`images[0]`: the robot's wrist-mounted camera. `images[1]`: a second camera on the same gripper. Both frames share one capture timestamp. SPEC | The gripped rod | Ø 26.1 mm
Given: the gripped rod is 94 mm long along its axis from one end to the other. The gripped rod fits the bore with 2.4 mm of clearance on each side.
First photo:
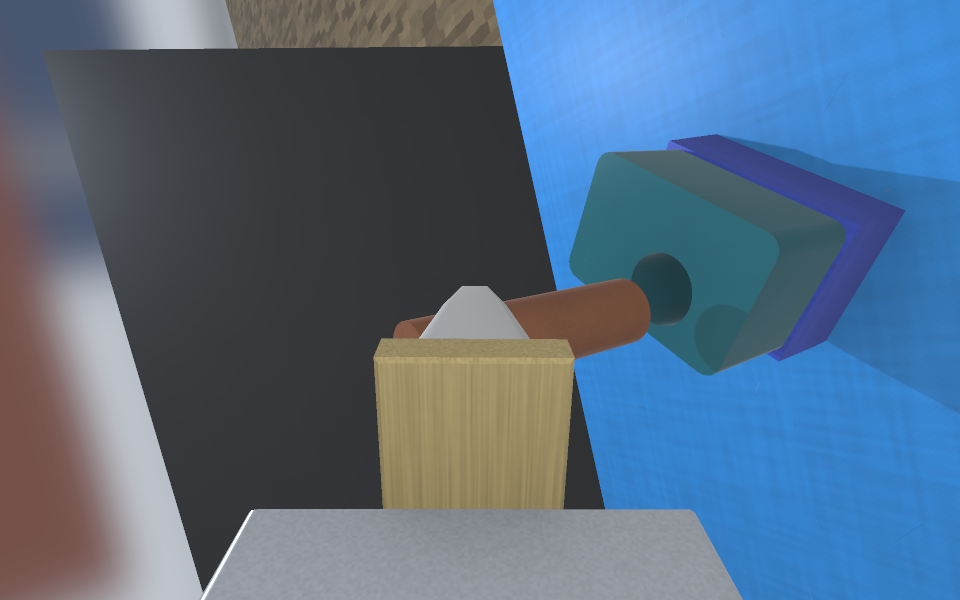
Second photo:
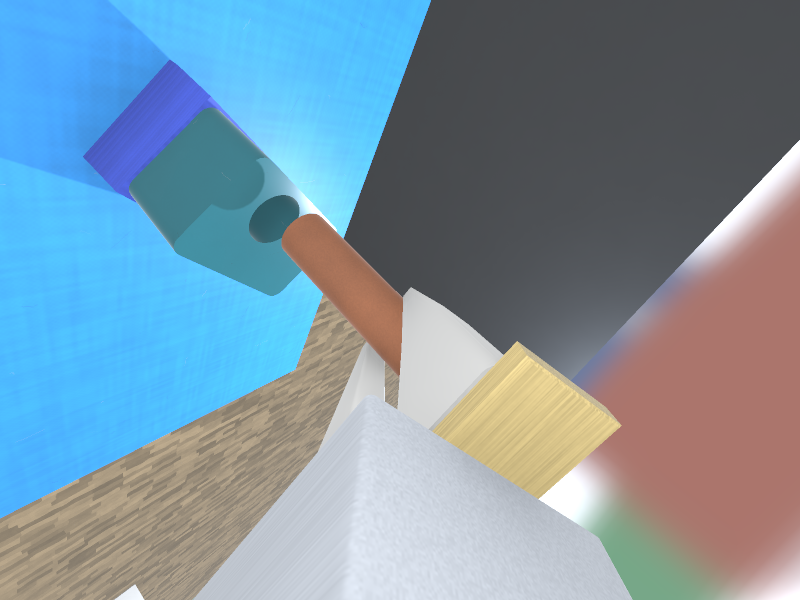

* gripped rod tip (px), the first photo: [624, 310]
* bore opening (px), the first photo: [659, 289]
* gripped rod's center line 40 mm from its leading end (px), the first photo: [546, 329]
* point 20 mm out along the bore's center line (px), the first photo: [626, 297]
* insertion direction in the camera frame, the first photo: [0.83, -0.18, 0.53]
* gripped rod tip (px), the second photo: [303, 234]
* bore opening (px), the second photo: [275, 219]
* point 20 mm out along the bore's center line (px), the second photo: [296, 242]
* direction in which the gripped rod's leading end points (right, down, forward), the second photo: [-0.67, -0.67, 0.33]
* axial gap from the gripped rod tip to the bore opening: 20.3 mm
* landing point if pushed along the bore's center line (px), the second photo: [281, 211]
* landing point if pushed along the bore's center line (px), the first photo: [657, 302]
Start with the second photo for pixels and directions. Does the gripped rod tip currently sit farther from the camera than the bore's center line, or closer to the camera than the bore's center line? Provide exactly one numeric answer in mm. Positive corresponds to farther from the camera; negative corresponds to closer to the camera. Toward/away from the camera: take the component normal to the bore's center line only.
-1.7
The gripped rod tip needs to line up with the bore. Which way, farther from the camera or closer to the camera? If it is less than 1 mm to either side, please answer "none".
farther
